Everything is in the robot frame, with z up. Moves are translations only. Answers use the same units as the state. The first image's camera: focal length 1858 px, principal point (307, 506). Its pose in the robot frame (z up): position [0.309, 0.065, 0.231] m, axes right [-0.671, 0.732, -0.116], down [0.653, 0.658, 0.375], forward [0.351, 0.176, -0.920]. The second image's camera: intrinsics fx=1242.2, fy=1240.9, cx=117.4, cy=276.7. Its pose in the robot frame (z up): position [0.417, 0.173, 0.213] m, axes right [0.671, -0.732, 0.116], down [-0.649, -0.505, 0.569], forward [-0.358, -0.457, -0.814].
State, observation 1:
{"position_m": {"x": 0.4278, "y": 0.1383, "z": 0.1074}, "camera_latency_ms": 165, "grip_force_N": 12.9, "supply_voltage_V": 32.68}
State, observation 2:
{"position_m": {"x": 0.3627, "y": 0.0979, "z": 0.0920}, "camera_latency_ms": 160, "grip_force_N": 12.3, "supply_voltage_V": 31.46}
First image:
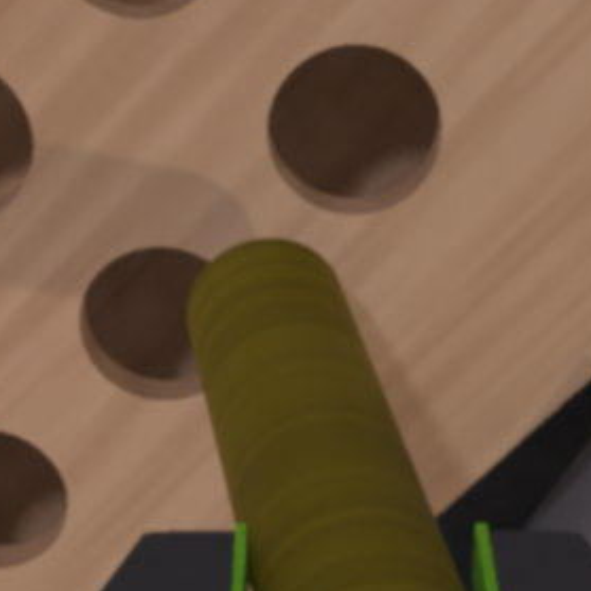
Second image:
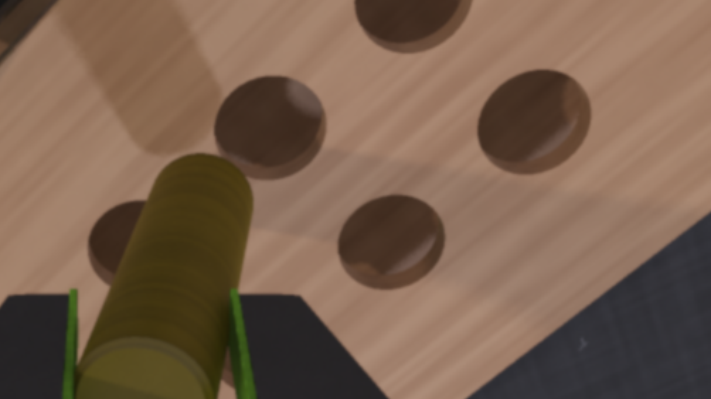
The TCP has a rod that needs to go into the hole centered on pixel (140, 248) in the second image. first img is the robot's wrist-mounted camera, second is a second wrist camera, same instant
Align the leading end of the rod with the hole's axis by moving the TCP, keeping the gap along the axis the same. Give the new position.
{"x": 0.3458, "y": 0.0951, "z": 0.0925}
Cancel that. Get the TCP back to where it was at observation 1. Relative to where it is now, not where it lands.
{"x": 0.0651, "y": 0.0404, "z": 0.0154}
